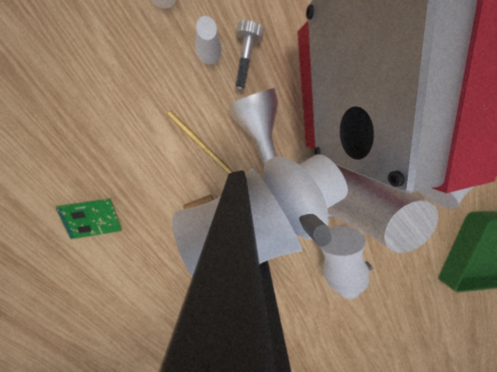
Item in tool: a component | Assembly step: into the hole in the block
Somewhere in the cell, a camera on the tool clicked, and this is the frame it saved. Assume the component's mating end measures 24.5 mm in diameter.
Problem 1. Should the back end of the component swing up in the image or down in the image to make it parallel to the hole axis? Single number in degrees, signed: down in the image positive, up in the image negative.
-18

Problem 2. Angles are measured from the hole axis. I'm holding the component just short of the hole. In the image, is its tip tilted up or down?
Up

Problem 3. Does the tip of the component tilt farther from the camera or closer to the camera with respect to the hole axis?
closer

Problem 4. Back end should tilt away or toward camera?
toward

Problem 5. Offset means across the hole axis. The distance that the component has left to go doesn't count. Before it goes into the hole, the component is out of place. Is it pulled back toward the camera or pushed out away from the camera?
Pushed out

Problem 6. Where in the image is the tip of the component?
(330, 175)

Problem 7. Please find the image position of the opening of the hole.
(354, 133)

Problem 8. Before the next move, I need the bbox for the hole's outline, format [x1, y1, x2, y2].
[339, 106, 373, 159]

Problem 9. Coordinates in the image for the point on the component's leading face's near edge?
(343, 175)

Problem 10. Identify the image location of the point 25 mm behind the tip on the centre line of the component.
(285, 202)

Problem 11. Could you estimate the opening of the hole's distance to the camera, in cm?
11.0 cm

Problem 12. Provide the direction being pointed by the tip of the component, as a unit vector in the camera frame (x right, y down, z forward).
[0.86, -0.50, 0.03]

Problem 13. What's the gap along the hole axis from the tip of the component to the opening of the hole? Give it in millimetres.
15 mm

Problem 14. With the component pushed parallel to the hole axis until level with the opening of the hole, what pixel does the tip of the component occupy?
(358, 169)
